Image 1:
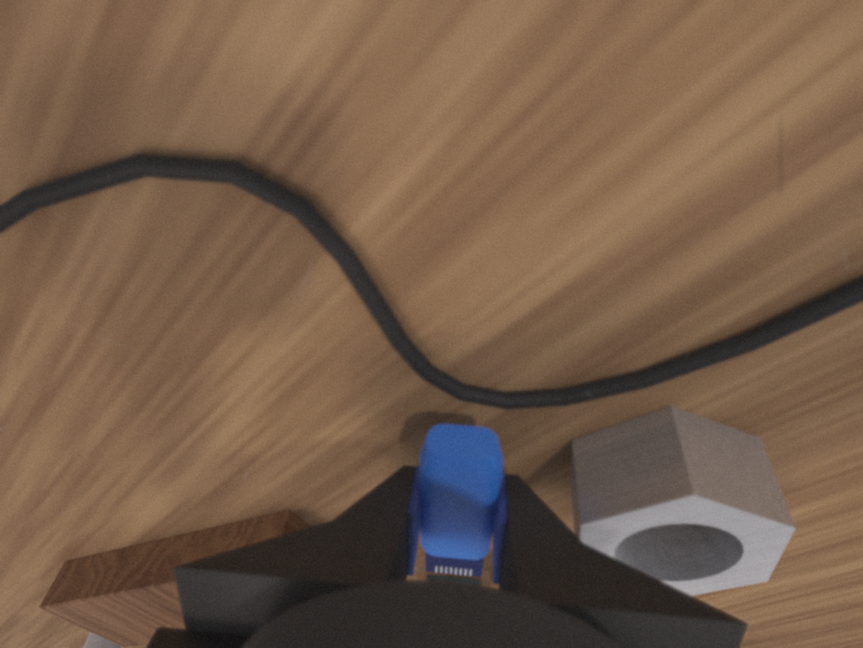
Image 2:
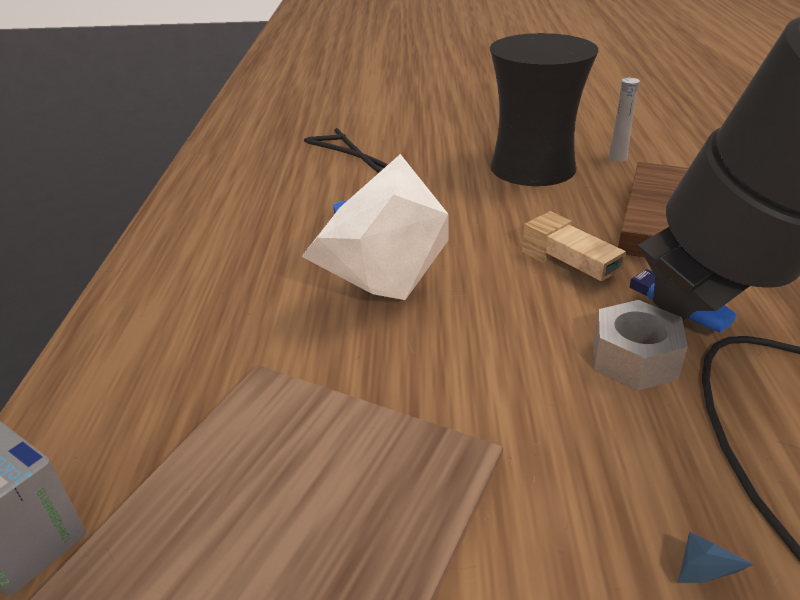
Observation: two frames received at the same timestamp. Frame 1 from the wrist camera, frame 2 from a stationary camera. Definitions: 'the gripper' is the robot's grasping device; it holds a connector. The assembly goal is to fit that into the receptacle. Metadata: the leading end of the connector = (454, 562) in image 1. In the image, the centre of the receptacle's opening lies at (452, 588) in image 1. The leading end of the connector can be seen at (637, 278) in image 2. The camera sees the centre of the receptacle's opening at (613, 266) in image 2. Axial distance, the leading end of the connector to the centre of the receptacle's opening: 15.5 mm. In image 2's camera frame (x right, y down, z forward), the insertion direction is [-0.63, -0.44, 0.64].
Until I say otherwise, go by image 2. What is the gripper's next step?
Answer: It's lined up and straight, so push it straight in.
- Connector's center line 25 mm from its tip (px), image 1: (457, 512)
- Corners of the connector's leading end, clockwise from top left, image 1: (427, 548), (482, 554), (481, 577), (425, 572)
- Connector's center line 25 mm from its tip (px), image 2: (679, 298)
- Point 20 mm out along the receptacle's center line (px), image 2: (644, 281)
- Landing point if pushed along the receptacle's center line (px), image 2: (613, 266)
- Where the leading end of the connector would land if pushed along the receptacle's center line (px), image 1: (452, 588)
